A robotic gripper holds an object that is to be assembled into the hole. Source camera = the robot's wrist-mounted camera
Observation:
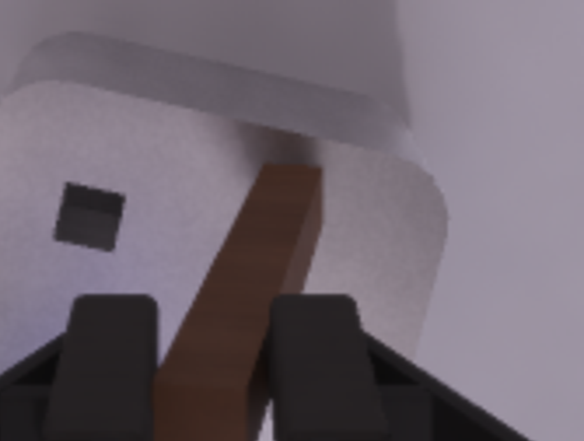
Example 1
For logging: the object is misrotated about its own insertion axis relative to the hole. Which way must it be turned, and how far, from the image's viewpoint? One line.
clockwise 13 degrees

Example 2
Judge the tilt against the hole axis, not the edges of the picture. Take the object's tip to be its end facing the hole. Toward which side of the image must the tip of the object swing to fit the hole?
Left

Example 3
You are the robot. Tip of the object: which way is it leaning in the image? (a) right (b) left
a

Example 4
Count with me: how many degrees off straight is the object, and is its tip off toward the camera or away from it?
2 degrees, away from the camera.

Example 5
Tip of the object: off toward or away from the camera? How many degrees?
Away, 2°

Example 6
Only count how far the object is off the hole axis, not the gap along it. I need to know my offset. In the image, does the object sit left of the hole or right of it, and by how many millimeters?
Right of it, 24.3 mm

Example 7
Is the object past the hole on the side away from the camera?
No
